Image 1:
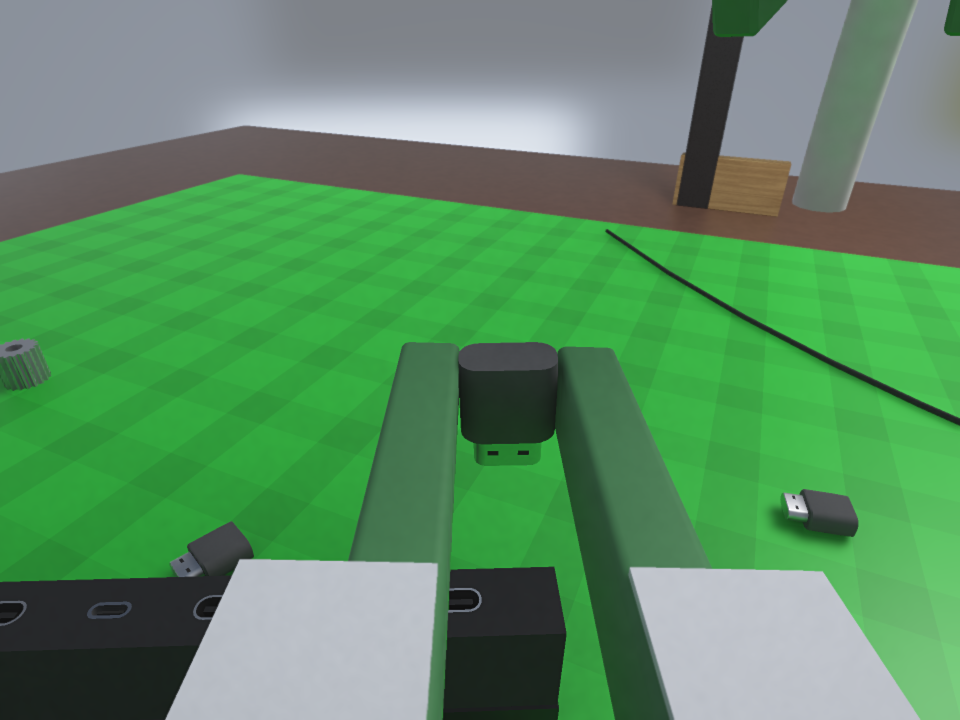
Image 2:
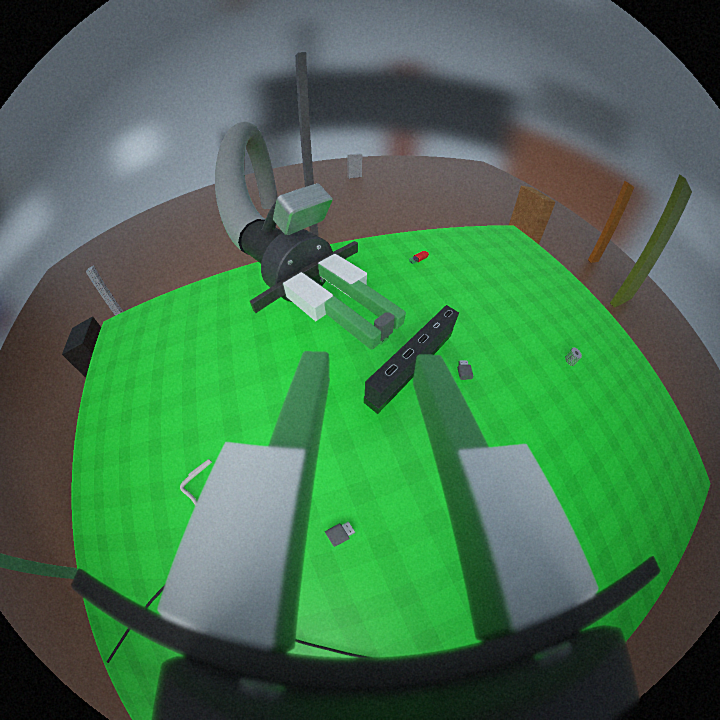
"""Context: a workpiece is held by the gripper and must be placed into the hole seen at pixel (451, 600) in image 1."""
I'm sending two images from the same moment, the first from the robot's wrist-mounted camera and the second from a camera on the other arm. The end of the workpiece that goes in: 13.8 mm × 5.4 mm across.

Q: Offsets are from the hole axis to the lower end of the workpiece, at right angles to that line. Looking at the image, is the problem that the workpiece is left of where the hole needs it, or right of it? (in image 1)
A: It's right of it.
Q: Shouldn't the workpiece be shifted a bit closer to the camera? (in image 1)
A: No
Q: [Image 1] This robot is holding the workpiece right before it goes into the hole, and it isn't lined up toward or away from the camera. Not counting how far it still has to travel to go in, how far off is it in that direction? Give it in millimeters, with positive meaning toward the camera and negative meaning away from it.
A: +6.0 mm
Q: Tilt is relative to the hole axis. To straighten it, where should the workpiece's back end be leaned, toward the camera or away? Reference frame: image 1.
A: It should be leaned away from the camera.
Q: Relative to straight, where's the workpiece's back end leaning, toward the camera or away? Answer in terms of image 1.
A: It's leaning toward the camera.
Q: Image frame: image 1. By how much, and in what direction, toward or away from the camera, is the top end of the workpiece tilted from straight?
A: 2° toward the camera
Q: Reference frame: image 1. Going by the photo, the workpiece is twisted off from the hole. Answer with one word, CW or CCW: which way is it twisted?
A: CW
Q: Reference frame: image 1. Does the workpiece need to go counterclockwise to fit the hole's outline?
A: Yes
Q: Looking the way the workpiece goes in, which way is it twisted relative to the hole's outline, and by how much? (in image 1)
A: Clockwise, 2°
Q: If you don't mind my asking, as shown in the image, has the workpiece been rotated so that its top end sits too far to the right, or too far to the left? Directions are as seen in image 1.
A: Its top end sits 2° too far to the left.
